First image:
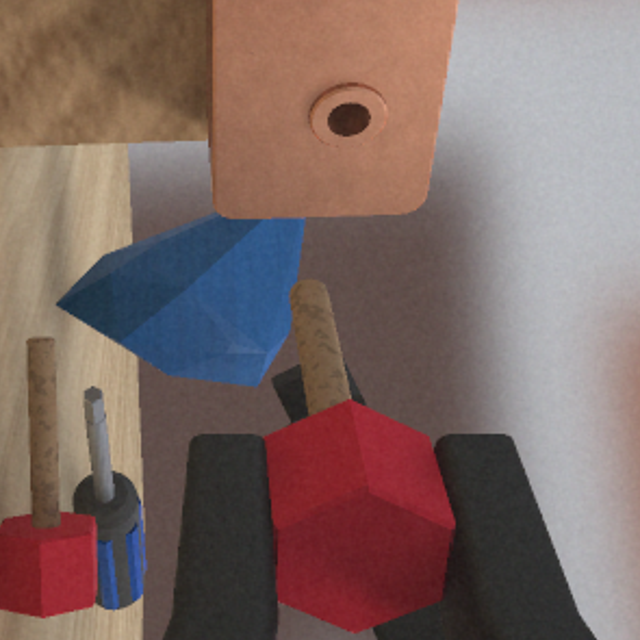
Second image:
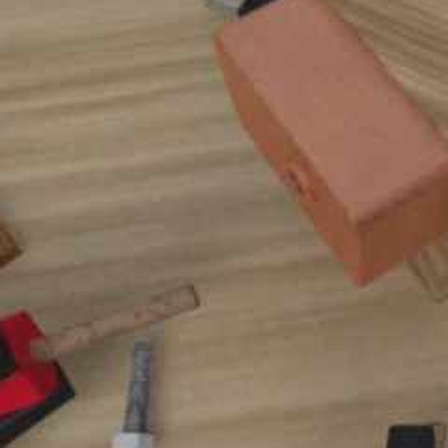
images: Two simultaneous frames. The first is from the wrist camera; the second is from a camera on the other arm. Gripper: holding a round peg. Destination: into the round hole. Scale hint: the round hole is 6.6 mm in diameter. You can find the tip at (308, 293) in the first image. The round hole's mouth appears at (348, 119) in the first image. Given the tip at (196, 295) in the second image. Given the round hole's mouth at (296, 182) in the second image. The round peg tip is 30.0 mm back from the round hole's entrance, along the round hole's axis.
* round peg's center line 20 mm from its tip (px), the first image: (326, 386)
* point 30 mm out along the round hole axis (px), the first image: (380, 259)
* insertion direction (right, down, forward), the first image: [0.00, -0.65, 0.76]
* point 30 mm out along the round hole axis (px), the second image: (170, 255)
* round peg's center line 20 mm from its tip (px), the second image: (103, 328)
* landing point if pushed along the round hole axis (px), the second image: (315, 223)
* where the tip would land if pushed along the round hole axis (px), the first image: (286, 152)
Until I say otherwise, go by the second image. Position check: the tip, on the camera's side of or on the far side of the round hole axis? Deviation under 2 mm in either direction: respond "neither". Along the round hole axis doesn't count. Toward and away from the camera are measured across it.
far side
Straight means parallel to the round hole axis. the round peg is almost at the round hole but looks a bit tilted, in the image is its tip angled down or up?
its tip is angled down.
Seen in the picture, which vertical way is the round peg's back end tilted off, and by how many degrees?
Up, 11.3°
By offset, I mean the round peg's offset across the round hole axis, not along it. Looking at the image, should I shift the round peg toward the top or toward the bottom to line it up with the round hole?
Shift it toward the top of the image.
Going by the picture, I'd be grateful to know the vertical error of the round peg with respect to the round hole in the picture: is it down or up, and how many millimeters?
Down, 10 mm
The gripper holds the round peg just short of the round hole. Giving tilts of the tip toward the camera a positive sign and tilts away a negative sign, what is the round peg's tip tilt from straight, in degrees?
+6.7°
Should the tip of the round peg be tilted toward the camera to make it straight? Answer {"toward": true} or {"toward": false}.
{"toward": false}
